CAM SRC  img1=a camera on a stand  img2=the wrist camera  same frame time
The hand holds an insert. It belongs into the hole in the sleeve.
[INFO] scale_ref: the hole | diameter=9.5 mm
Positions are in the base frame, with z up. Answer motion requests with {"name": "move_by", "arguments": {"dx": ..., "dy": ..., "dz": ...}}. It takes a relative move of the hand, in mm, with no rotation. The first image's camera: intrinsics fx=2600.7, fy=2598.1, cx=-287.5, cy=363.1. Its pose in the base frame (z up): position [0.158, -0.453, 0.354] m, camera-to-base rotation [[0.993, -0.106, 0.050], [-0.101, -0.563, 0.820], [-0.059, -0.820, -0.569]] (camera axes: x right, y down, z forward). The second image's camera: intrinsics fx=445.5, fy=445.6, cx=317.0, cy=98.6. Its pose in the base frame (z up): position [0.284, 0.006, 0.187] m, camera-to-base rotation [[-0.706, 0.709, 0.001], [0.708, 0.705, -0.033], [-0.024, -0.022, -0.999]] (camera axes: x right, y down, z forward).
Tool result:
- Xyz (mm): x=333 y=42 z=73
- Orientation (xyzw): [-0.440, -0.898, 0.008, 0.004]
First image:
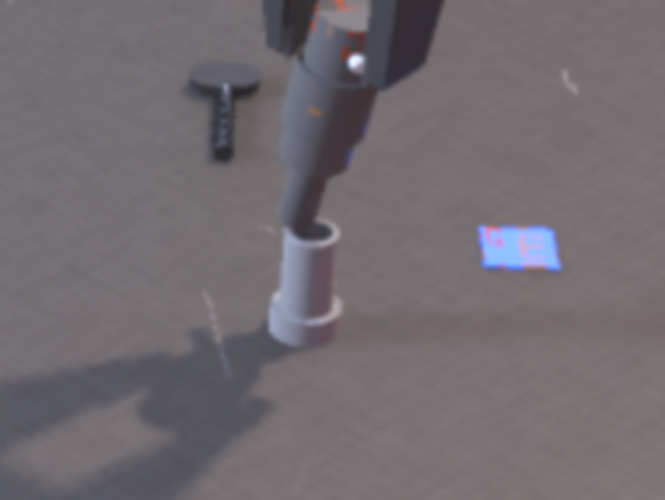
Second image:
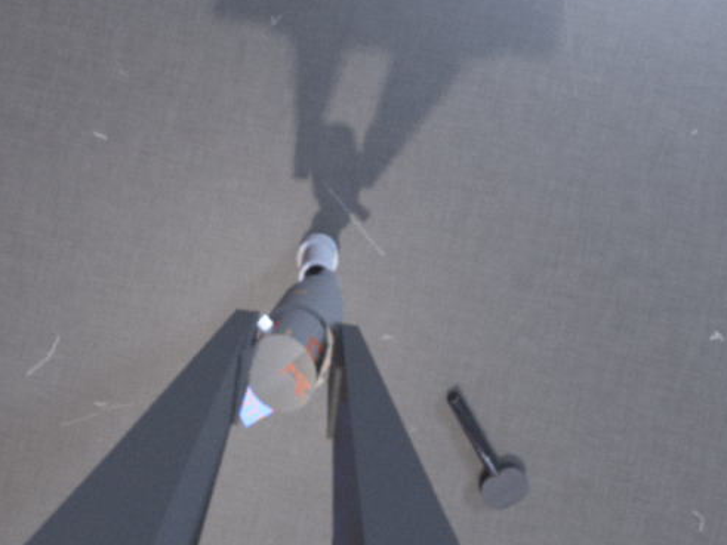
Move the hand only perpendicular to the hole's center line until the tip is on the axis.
{"name": "move_by", "arguments": {"dx": 3, "dy": -3, "dz": 0}}
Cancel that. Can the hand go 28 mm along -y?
{"name": "move_by", "arguments": {"dx": 0, "dy": -28, "dz": 0}}
